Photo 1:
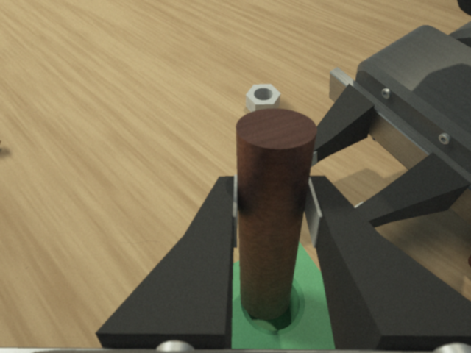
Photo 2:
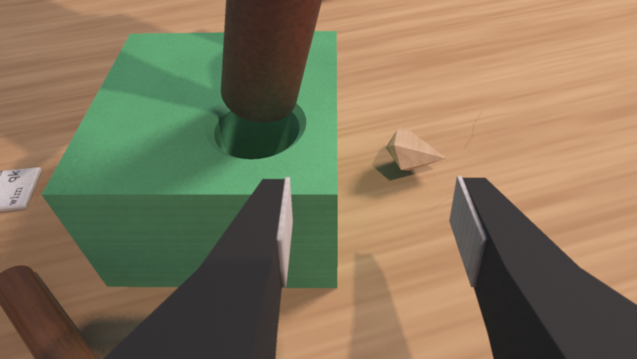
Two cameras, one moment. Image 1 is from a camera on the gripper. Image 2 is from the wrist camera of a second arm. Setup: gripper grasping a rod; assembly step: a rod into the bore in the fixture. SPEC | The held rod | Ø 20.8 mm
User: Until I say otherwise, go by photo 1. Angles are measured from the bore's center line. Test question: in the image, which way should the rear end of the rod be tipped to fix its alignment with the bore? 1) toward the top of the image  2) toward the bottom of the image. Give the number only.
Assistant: 2
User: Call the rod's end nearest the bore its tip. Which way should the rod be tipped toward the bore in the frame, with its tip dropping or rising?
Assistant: rising
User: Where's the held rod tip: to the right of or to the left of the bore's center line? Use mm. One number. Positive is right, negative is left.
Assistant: -3.7
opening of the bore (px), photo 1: (272, 299)
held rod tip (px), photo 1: (264, 295)
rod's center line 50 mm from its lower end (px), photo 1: (270, 210)
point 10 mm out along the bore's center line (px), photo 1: (274, 293)
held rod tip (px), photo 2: (259, 93)
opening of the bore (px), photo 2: (256, 123)
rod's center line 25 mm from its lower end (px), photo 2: (271, 17)
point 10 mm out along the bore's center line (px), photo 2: (251, 95)
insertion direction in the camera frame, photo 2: [0.03, 0.67, 0.74]
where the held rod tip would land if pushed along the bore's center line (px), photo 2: (262, 115)
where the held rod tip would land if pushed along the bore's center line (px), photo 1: (264, 300)
